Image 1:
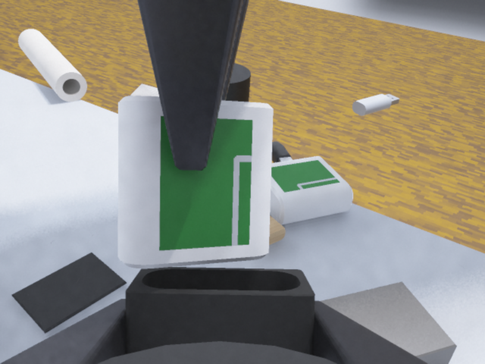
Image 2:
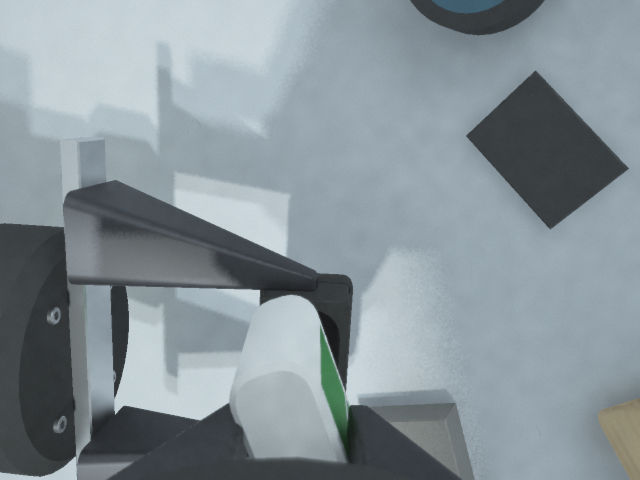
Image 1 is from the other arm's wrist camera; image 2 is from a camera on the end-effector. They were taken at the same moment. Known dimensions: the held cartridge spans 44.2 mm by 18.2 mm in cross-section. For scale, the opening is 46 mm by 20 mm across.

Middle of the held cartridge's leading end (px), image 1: [195, 257]
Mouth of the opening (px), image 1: [221, 279]
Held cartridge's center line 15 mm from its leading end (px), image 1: [196, 206]
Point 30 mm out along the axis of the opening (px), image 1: [224, 177]
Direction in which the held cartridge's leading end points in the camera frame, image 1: [-0.03, 1.00, 0.09]
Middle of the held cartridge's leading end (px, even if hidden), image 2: [303, 370]
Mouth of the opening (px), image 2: [301, 386]
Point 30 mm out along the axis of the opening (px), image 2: [298, 442]
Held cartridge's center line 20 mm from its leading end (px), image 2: [301, 405]
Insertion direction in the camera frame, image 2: [-0.01, -0.21, 0.98]
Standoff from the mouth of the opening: 6.3 mm
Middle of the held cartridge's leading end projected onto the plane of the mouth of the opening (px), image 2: [303, 360]
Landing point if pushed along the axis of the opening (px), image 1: [195, 278]
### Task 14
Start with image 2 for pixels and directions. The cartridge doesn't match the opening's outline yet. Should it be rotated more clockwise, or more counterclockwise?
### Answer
It should be rotated more clockwise.
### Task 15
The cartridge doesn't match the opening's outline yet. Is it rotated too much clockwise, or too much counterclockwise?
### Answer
It's rotated too much counterclockwise.
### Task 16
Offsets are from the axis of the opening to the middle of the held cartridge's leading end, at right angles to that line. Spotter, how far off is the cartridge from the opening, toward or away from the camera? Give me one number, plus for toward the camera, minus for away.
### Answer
+7.7 mm
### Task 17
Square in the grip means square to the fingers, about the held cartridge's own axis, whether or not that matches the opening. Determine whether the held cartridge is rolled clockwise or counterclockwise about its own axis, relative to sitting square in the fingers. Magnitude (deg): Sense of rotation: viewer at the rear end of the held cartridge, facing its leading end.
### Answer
22° counterclockwise
